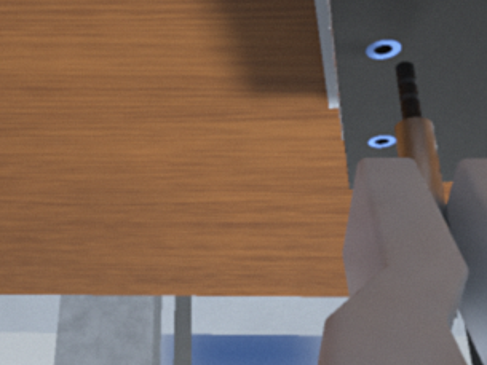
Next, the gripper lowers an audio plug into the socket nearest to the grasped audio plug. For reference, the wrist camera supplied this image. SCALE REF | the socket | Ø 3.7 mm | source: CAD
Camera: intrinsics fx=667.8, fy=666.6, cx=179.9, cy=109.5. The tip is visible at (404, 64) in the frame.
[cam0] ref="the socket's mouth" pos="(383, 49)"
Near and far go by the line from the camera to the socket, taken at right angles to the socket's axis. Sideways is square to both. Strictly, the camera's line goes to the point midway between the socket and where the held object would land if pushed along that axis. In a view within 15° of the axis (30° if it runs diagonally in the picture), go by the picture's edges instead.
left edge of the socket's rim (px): (373, 51)
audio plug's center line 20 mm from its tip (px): (417, 155)
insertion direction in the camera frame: [0.01, -0.88, 0.47]
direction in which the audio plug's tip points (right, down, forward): [0.05, -0.85, 0.52]
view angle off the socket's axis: 58°
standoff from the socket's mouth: 3.7 mm
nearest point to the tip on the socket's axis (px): (385, 65)
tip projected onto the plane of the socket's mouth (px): (401, 48)
